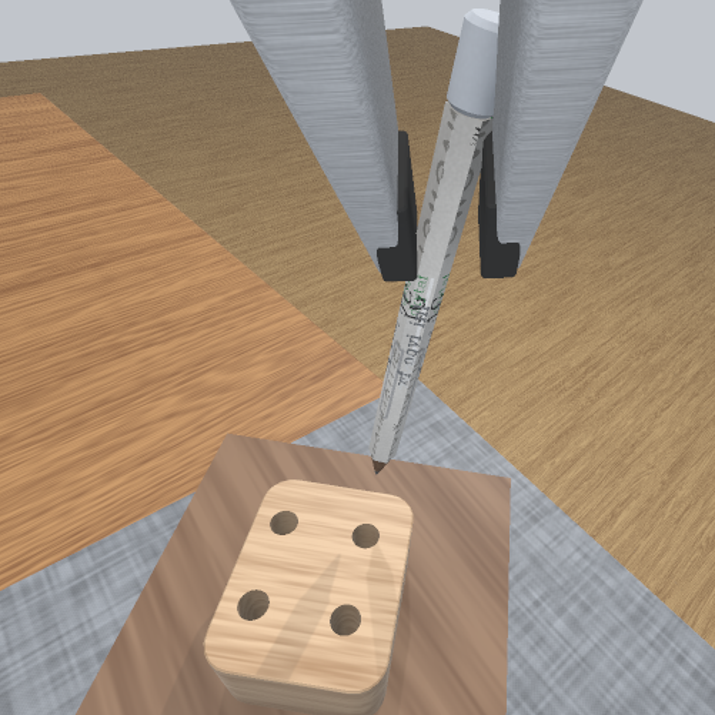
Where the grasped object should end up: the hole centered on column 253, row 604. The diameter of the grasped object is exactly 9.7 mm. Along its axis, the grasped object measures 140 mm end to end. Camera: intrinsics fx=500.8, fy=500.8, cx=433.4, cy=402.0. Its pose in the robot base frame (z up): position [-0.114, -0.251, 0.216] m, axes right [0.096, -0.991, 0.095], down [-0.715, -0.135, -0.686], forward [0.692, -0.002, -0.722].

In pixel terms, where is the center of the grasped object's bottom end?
[376, 473]
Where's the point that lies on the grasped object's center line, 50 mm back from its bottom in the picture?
[399, 384]
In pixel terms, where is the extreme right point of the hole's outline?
[269, 601]
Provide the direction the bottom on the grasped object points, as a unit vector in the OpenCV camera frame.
[-0.22, 0.63, 0.74]
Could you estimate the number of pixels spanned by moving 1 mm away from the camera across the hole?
2.9
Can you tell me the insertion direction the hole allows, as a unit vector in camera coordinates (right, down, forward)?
[-0.10, 0.69, 0.72]
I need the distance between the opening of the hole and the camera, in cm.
19.2 cm
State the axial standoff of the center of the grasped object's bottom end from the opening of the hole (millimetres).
20.6 mm
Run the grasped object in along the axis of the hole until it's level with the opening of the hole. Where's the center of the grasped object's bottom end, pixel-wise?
[375, 503]
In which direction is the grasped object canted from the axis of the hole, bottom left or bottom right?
Left
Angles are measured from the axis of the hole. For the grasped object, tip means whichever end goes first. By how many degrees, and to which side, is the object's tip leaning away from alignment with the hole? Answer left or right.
6 degrees, left
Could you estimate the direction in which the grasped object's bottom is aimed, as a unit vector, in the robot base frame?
[0.04, 0.13, -0.99]
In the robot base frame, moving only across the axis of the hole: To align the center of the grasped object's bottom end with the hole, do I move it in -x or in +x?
-x
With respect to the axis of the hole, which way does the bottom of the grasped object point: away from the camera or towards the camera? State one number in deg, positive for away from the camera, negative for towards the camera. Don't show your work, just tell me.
5
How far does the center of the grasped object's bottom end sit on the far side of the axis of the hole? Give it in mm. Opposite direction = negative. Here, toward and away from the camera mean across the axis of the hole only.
29.6
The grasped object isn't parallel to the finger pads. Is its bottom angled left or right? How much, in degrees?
Left, 16°
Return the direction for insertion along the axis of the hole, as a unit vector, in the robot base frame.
[0.00, 0.00, -1.00]
